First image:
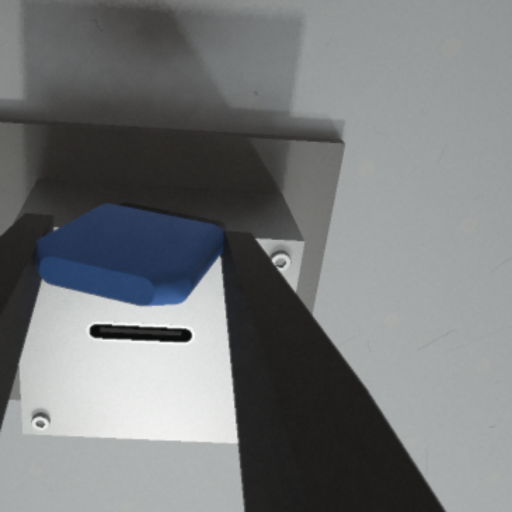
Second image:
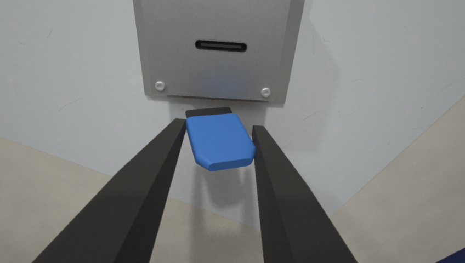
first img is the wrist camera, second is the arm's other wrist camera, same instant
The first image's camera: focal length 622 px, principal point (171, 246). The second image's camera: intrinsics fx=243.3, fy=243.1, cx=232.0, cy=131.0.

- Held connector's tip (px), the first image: (171, 219)
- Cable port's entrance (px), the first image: (140, 333)
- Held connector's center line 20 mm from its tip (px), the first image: (142, 243)
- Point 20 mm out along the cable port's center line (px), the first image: (138, 380)
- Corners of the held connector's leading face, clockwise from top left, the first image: (119, 200), (227, 222), (225, 239), (118, 217)
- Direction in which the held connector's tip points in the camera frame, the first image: [0.29, -0.28, 0.92]
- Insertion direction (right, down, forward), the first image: [-0.01, -0.44, 0.90]
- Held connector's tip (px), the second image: (208, 111)
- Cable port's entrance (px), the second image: (221, 46)
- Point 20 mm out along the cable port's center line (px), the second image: (219, 55)
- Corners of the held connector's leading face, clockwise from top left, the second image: (185, 109), (230, 106), (229, 112), (185, 115)
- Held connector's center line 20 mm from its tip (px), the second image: (217, 132)
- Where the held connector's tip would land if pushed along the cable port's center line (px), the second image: (209, 106)
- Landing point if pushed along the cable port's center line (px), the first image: (171, 210)
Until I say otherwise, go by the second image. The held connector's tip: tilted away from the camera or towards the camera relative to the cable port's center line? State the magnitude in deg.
5° towards
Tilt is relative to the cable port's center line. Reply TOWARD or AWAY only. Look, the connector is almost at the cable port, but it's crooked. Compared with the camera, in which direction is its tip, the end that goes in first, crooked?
TOWARD
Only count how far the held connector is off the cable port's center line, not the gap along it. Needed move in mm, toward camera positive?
36.1 mm
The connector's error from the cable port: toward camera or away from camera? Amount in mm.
Away from camera, 36.1 mm.
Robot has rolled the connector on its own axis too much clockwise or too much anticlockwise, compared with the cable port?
clockwise
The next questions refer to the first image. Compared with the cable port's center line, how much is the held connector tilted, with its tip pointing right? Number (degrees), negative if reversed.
18
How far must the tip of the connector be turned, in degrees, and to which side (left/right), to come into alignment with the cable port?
18 degrees, left
